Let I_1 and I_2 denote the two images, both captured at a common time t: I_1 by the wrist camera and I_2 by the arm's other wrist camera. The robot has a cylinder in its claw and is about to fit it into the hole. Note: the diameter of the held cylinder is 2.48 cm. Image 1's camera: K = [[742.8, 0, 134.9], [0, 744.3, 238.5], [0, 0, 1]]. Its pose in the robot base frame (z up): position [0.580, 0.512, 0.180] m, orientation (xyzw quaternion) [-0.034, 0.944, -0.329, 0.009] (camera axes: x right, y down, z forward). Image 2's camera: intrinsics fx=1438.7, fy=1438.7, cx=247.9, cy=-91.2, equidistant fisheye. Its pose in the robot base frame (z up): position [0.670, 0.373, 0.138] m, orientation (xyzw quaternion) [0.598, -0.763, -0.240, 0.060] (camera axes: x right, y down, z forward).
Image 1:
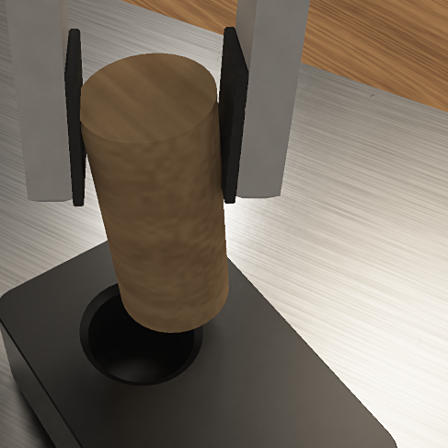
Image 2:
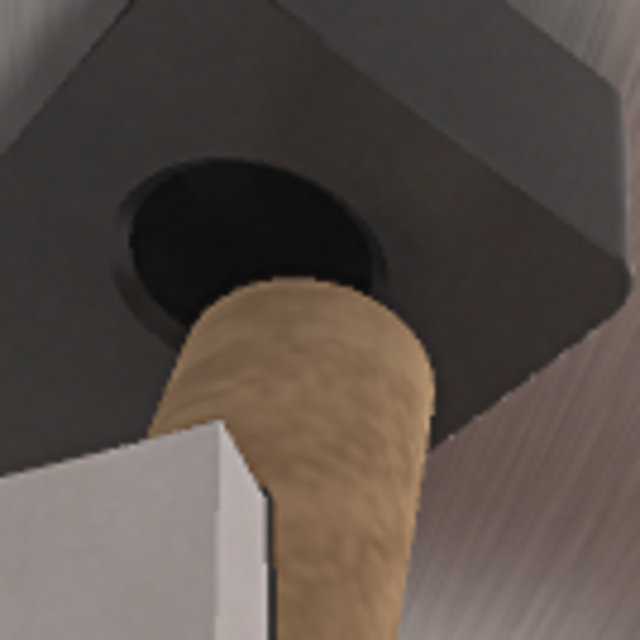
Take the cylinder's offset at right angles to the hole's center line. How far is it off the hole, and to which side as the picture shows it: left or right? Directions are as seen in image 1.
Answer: 7.2 mm to the right
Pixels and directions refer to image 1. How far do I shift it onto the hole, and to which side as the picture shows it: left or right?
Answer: 7.2 mm to the left
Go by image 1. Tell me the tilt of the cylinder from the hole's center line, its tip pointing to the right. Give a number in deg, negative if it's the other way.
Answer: 8
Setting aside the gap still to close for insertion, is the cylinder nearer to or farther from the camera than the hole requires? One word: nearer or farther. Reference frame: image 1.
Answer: farther
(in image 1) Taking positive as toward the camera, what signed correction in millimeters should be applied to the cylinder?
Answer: +6.0 mm
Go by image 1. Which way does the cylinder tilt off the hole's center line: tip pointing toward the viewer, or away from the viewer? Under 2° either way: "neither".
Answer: toward
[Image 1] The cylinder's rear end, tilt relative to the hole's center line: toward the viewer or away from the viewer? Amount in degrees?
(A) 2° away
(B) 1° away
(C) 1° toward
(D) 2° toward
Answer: A
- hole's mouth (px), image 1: (141, 329)
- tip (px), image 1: (174, 287)
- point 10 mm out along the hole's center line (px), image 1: (141, 306)
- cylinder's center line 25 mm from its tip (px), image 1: (163, 212)
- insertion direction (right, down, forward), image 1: [0.00, 0.62, 0.78]
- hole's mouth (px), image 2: (246, 273)
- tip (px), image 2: (306, 385)
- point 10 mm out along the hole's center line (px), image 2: (225, 340)
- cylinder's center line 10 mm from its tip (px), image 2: (288, 449)
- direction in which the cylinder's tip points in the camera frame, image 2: [0.19, -0.30, 0.93]
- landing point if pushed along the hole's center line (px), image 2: (321, 320)
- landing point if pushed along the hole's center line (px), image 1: (172, 310)
